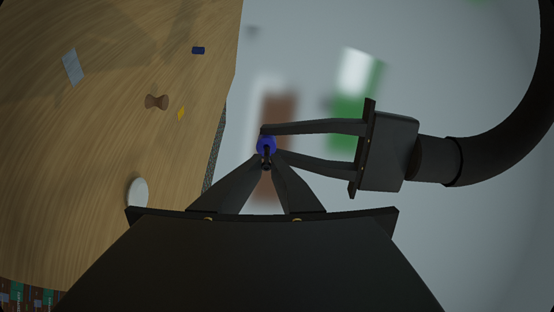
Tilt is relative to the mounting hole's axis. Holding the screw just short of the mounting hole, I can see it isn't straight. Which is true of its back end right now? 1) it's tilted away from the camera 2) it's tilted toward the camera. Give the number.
1

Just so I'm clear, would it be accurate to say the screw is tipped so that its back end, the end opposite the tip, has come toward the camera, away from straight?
No

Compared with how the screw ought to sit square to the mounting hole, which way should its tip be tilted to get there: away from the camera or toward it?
Away from the camera
